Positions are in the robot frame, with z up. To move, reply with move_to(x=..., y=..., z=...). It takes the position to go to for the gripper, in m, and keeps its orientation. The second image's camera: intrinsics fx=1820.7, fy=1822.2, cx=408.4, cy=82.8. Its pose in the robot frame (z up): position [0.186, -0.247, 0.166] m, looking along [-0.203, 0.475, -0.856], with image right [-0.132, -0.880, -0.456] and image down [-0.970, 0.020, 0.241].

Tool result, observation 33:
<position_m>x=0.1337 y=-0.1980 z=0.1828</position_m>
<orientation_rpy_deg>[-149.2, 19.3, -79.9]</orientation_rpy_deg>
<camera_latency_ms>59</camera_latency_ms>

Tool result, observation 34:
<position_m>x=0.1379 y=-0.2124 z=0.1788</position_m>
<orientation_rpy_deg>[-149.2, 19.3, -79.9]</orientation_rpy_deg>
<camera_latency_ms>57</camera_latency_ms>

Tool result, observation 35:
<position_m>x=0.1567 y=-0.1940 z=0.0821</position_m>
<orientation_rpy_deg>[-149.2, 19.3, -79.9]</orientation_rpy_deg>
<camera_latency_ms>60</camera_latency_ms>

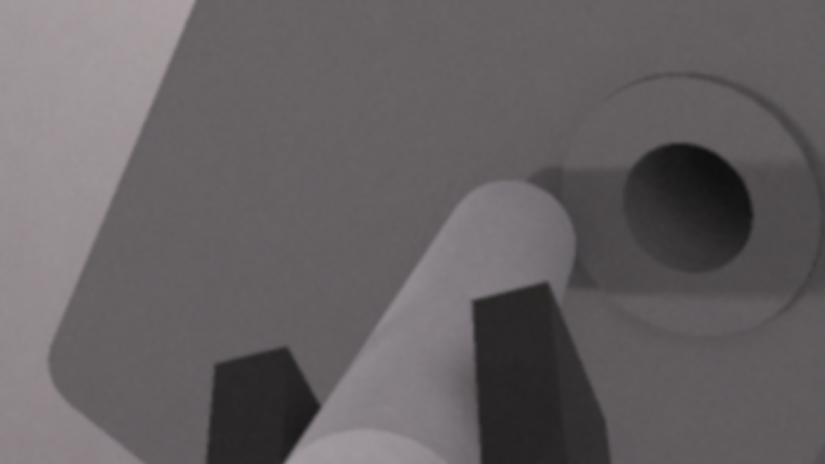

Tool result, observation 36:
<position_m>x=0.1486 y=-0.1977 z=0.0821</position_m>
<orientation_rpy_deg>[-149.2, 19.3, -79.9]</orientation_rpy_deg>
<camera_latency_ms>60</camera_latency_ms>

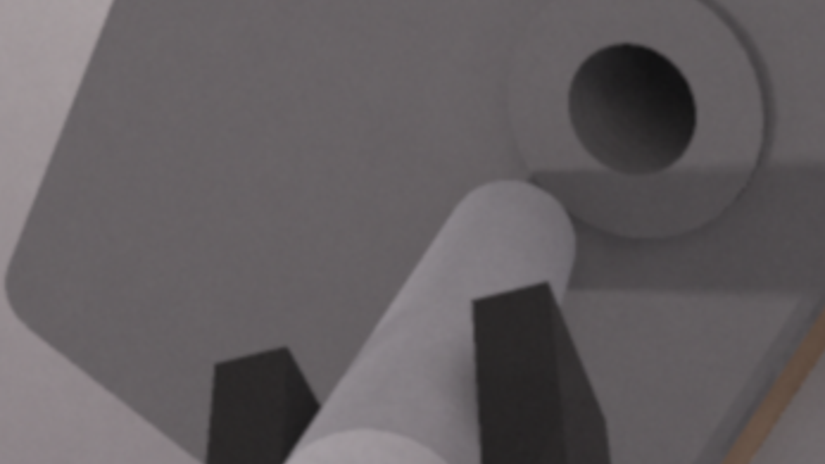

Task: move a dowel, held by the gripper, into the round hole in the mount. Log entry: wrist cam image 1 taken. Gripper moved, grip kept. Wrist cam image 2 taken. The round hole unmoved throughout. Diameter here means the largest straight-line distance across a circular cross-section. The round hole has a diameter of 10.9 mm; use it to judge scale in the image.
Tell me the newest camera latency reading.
60 ms
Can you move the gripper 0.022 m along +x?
move_to(x=0.1706, y=-0.1977, z=0.0821)
